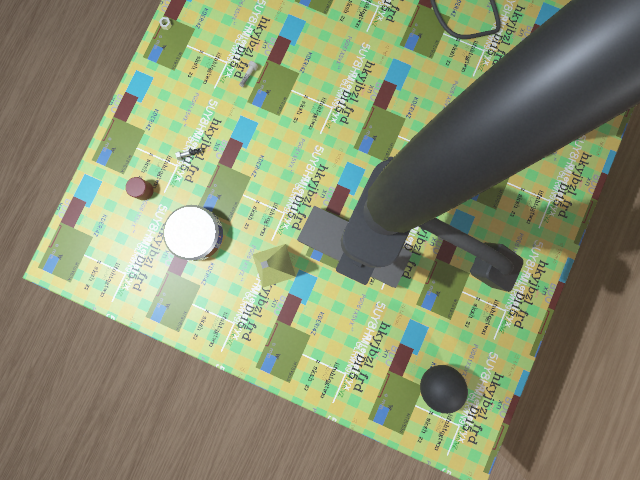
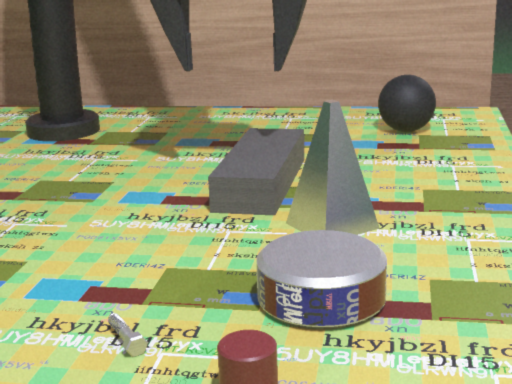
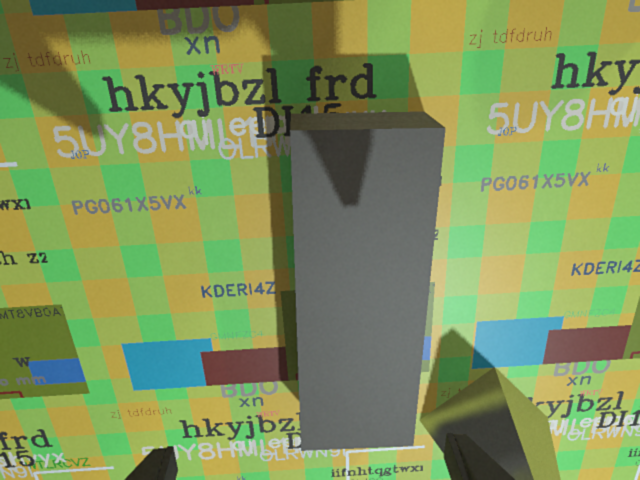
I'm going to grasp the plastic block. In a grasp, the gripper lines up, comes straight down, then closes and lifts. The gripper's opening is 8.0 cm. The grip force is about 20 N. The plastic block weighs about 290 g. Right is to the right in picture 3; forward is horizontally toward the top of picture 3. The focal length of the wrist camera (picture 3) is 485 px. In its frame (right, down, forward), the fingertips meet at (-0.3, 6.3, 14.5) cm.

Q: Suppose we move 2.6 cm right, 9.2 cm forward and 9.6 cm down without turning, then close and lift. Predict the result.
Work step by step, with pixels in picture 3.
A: Open fingertips: (267, 89) and (467, 84)
Their height above the table: 1.4 cm
Way in: clear.
Between the pads: nothing. They close 0.7 cm to the side of it.
Answer: The fingers miss it, and close on air.

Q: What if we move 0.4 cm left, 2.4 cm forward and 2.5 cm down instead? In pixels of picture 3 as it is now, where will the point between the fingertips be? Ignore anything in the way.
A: (296, 336)

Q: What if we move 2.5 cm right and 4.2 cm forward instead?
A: (406, 331)

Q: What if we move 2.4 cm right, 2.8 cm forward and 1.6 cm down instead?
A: (388, 339)

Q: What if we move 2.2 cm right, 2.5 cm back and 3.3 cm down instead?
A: (365, 425)

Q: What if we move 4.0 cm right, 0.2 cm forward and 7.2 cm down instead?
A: (398, 309)

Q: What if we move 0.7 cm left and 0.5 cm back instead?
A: (289, 463)

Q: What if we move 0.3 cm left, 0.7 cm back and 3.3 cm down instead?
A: (302, 392)
